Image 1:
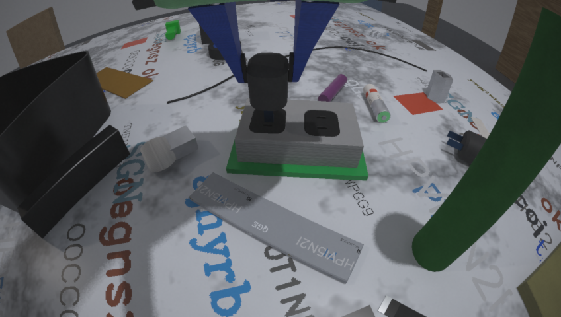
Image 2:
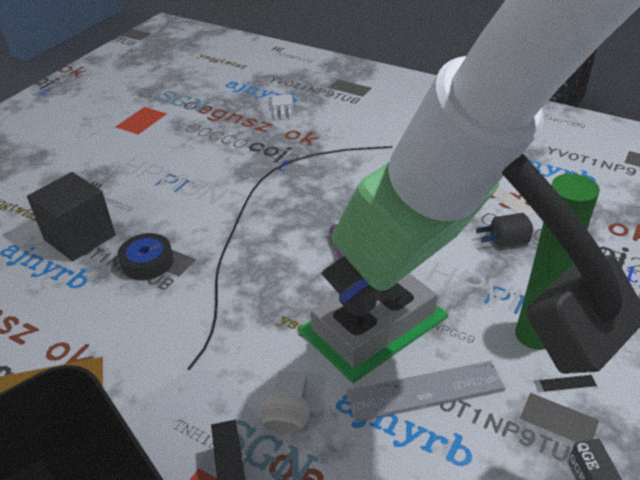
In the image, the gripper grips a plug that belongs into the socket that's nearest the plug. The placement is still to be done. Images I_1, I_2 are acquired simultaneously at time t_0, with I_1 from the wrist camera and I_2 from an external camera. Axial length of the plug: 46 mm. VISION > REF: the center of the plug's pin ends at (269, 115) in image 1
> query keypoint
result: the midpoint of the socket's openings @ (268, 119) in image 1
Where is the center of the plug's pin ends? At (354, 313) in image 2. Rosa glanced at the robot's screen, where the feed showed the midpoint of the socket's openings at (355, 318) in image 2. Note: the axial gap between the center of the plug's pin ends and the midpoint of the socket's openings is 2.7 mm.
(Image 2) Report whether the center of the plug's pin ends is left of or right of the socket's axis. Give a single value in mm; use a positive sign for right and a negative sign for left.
-0.3

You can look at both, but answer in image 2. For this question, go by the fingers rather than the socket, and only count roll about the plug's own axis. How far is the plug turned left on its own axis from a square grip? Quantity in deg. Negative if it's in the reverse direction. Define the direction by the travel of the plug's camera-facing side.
+5

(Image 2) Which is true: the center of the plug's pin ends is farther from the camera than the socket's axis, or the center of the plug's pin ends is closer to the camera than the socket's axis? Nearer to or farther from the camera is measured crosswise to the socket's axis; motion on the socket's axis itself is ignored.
farther

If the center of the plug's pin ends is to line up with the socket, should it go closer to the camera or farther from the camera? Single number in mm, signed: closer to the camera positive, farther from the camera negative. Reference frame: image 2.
+1.9

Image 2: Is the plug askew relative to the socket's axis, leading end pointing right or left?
left

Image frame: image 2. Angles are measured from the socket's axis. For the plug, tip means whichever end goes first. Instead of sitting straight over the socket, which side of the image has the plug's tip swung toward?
Left

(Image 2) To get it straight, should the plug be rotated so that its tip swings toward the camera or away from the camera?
Toward the camera

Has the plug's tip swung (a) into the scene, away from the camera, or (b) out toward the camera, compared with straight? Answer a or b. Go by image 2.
a
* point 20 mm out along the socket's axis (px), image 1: (267, 96)
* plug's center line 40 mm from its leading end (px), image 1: (268, 70)
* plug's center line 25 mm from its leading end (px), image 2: (358, 294)
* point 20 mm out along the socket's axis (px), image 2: (355, 299)
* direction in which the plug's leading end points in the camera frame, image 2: [-0.09, 0.65, 0.75]
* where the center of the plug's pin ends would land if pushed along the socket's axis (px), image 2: (354, 316)
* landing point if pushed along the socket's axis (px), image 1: (269, 118)

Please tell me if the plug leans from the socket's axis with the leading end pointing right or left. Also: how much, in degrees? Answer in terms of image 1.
right, 1°
